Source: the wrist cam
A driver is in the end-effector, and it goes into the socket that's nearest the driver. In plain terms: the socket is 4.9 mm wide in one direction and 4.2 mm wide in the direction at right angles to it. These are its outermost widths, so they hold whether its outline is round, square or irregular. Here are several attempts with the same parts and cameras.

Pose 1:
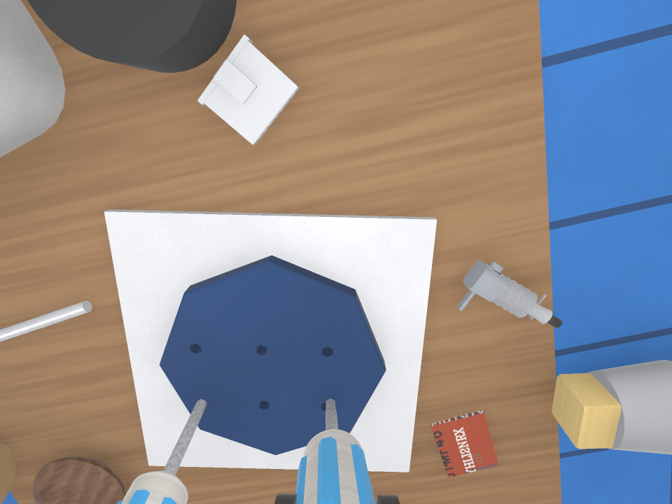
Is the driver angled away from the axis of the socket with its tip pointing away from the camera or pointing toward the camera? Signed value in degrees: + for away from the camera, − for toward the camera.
21
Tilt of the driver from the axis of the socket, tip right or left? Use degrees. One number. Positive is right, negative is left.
-2
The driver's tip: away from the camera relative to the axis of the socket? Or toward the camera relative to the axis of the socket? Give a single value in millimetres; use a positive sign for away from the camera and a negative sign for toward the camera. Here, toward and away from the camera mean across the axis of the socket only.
-2.6
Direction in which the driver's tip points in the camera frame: [-0.03, 0.02, 1.00]

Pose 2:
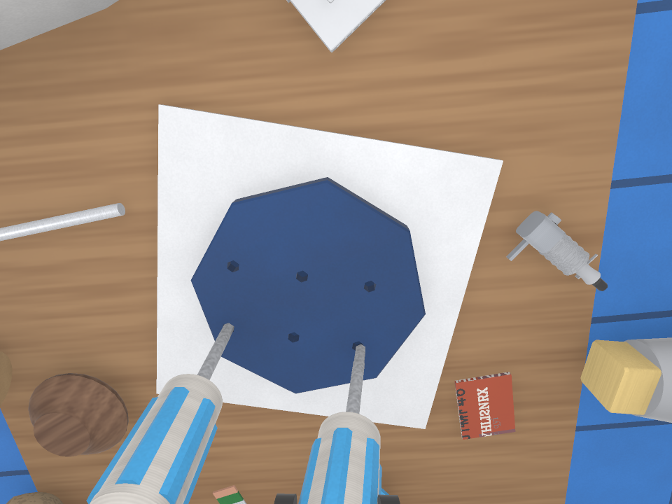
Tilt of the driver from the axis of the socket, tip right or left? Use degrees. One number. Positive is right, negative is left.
7
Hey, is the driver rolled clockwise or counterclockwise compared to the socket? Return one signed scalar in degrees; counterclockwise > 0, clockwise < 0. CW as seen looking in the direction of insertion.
9
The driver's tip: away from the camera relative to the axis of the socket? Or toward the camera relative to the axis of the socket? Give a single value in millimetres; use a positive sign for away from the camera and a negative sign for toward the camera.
0.9
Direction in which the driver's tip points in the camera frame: [0.13, -0.33, 0.93]

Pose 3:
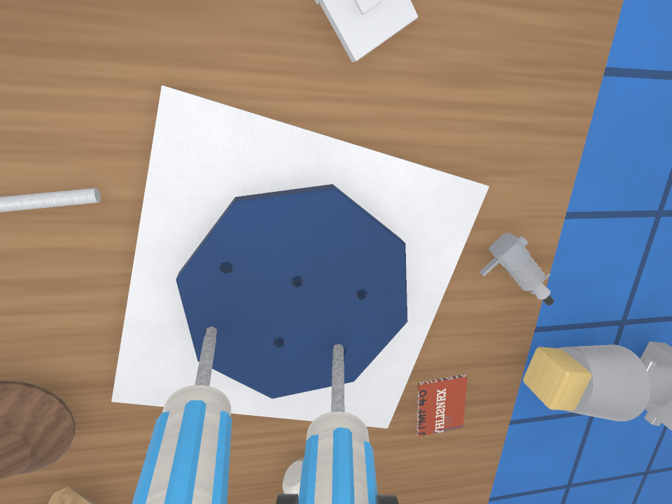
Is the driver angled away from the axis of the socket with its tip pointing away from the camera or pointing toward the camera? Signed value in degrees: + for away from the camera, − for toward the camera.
5
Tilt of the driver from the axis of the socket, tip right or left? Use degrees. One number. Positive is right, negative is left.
11
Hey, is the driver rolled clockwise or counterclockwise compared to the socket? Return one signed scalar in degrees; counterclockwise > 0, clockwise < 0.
0
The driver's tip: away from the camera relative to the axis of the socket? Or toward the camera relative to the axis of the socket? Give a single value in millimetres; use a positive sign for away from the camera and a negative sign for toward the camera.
-3.2
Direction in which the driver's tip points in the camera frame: [0.01, -0.33, 0.94]

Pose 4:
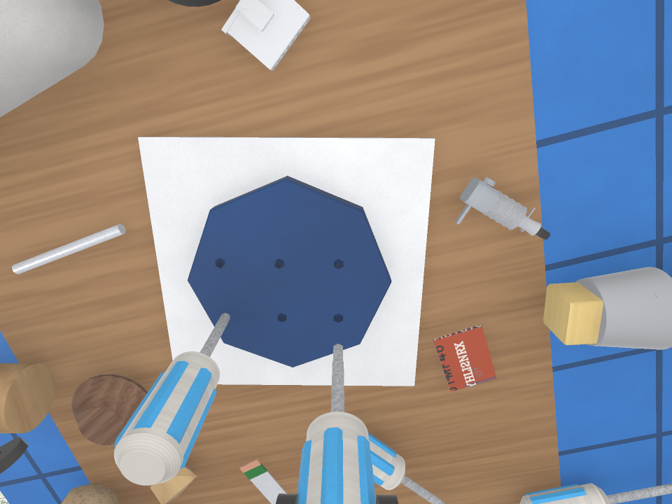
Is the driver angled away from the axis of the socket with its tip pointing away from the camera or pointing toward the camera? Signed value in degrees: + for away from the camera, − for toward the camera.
0
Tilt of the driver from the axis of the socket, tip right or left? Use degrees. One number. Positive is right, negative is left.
0
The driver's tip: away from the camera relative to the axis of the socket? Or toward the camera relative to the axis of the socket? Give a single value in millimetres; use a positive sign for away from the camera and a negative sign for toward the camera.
0.0
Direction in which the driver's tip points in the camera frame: [0.01, -0.33, 0.94]

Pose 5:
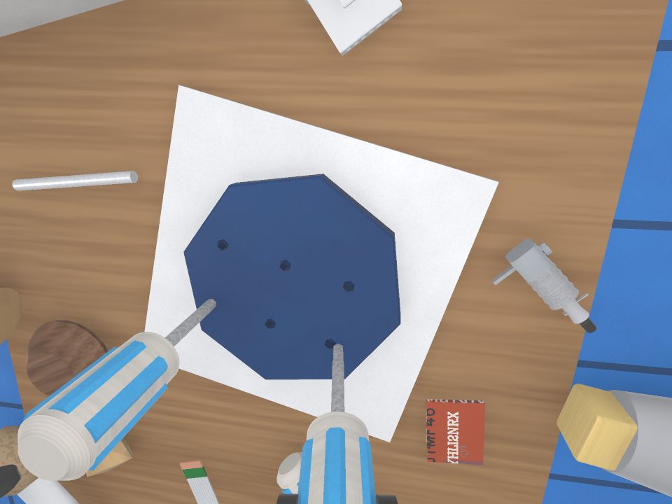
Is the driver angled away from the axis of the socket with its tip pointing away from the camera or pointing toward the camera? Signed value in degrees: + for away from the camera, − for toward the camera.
0
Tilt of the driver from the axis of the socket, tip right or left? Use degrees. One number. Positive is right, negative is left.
-9
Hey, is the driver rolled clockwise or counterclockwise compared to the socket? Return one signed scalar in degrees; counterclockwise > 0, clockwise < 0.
12
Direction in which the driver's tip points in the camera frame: [0.01, -0.33, 0.94]

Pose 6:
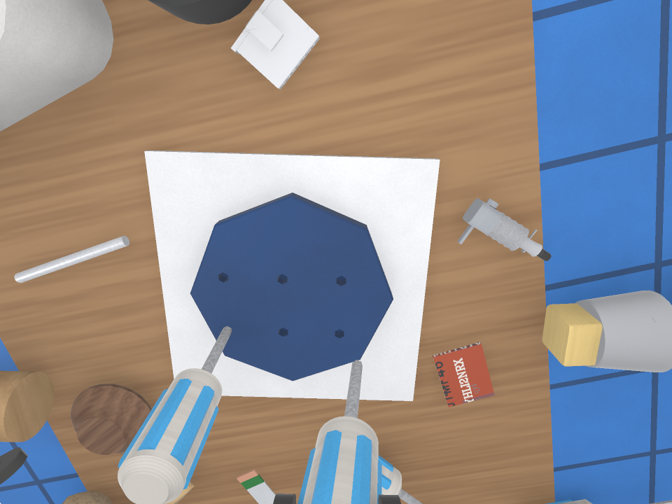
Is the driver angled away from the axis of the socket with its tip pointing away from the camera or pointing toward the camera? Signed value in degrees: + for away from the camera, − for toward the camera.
6
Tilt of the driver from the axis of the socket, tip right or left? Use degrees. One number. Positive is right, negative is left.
6
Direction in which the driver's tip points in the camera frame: [0.11, -0.23, 0.97]

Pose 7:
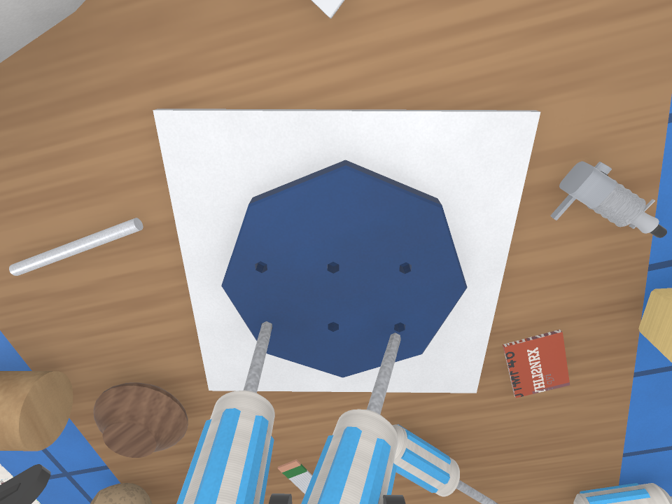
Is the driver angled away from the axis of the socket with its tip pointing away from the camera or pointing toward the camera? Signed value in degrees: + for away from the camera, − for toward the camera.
6
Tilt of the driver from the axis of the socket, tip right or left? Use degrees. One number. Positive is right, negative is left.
17
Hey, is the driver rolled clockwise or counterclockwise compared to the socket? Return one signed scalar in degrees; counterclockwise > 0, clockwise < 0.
9
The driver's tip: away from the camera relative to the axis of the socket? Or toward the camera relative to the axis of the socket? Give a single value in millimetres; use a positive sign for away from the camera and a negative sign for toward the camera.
2.1
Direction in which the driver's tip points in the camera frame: [0.31, -0.42, 0.86]
